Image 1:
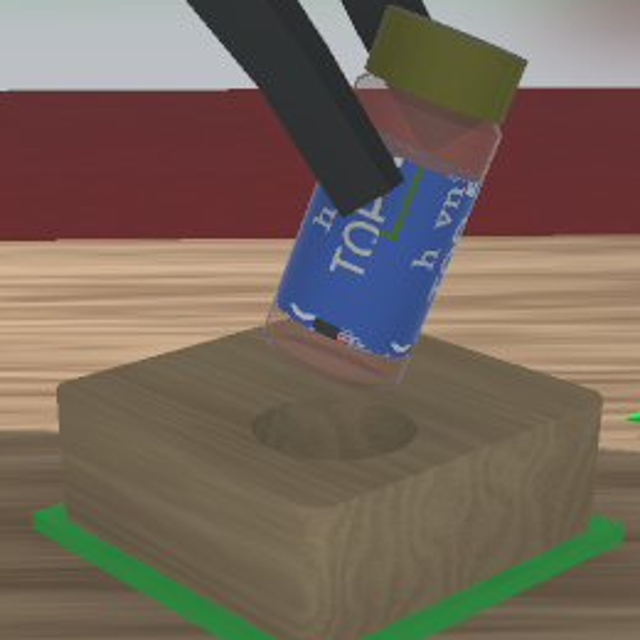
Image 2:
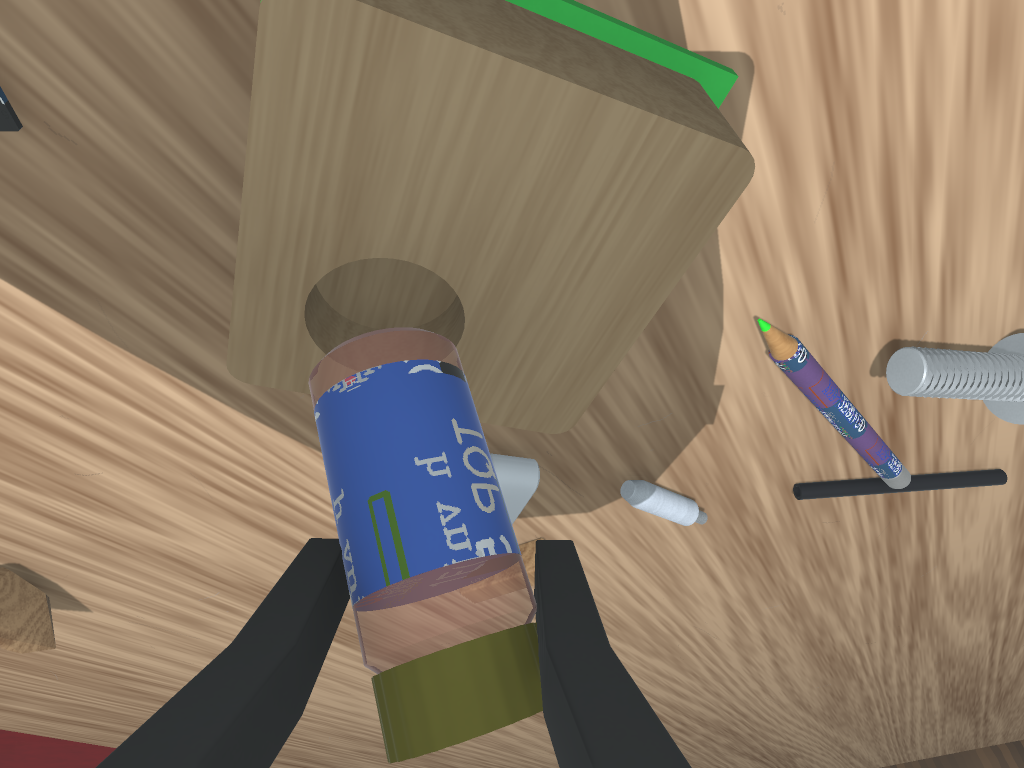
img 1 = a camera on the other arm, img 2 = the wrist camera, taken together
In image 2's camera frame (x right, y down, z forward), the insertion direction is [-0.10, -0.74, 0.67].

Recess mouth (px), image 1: [334, 427]
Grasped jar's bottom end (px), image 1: [328, 361]
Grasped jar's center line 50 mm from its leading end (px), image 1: [423, 121]
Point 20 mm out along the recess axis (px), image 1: [335, 333]
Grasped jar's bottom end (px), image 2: [383, 363]
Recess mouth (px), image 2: [386, 322]
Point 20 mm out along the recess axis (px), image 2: [383, 391]
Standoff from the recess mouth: 13.8 mm
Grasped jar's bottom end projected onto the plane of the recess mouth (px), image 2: [385, 316]
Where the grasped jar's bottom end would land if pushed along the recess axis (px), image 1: [327, 425]
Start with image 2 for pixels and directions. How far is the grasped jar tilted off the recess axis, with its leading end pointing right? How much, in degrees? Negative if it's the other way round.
-15
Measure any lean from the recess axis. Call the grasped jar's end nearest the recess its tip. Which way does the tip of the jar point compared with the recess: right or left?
Left
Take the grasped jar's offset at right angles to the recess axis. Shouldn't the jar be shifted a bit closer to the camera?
No
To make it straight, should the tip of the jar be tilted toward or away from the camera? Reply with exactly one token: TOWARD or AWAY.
AWAY
